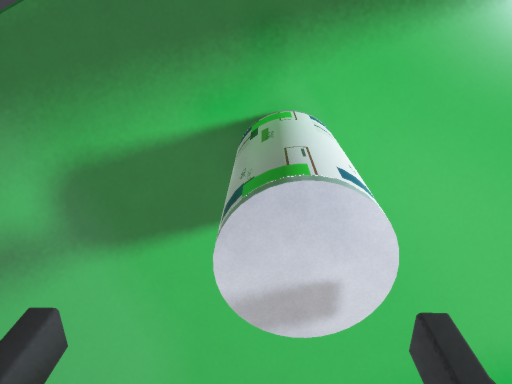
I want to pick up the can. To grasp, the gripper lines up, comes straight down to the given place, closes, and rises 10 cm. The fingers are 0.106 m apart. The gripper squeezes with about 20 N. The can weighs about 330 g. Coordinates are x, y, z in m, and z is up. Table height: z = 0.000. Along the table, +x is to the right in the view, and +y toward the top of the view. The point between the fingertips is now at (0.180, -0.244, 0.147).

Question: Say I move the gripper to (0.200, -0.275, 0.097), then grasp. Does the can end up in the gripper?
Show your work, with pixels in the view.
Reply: Open fingertips: (172, 303) and (404, 306)
Their height above the table: 0.097 m
Way in: clear.
The fingers overlap it by 0.025 m from their tips.
They only catch its edge, so the first finger pushes it aside.
Answer: No

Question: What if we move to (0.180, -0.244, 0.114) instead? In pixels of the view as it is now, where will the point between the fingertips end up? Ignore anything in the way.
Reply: (242, 268)

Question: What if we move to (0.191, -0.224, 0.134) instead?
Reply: (273, 251)

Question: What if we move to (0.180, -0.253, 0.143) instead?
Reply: (237, 345)

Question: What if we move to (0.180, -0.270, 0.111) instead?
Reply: (243, 314)

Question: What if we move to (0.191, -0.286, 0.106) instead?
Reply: (268, 336)

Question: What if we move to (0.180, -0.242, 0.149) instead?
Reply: (235, 330)

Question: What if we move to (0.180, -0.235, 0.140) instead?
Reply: (237, 291)
